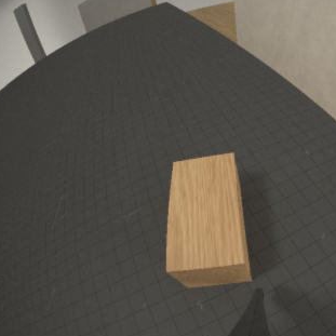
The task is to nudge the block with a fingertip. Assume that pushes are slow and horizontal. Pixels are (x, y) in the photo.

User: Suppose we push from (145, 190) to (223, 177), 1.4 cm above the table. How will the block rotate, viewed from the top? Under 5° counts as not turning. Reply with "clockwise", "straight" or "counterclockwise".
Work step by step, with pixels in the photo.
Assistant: In the photo, it goes mostly right.
The center of mass is at (209, 220). Projected to the push's height, it's at (211, 224).
The push's line passes above the center of mass.
Pushing right, above the center of mass, turns it clockwise.
Answer: clockwise
